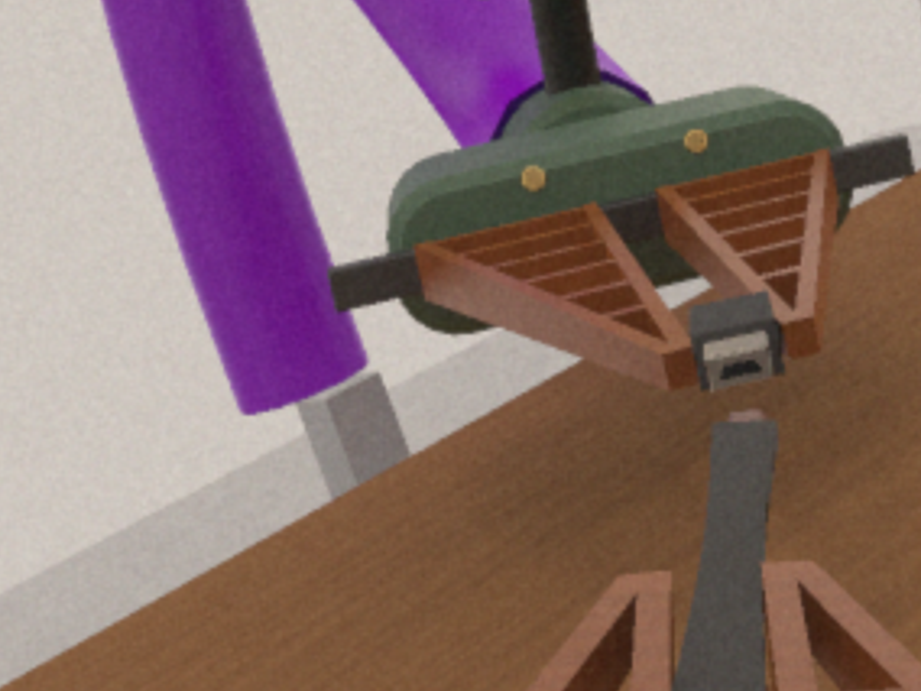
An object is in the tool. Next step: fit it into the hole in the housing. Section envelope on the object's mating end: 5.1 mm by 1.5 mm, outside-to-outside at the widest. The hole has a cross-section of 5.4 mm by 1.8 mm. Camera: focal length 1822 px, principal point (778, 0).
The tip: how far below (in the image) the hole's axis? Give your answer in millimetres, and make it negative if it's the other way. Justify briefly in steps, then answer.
Tip at (746, 417), hole at (739, 369)
Gap along the axis ≈ 21.0 mm
Pushed straight in, it lands at (740, 369)
Its miss has a component of 0.7 px toward the bottom of the picture
Scale that way ≈ 7.83 px/mm
Offset = 0.7 / 7.83 = 0.1 mm
Final answer: 0.1
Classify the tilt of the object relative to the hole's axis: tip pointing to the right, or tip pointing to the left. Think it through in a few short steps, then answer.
Tip at (746, 417)
50 mm back along its center line: (730, 584)
If it were straight, that would be at (769, 580)
The difference has a component of 38.1 px to the left
At about 11.47 px/mm, that's 38.1 / 11.47 = 3.3 mm
Its back end leans asin(3.3 / 50) = 4° that way, so its tip points to the right
Final answer: right
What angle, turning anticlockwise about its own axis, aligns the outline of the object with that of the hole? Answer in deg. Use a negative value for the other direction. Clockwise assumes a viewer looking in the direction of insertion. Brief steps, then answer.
Across its tip, its midline runs from (725, 418) to (768, 416)
Matched to the hole, that would run from (725, 421) to (767, 413)
So it's rolled about 8° clockwise
Final answer: 8
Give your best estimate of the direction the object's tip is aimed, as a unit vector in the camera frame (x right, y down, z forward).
[0.01, -0.06, 1.00]
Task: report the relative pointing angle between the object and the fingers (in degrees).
4°
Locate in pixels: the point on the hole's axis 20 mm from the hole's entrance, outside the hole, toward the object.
(745, 414)
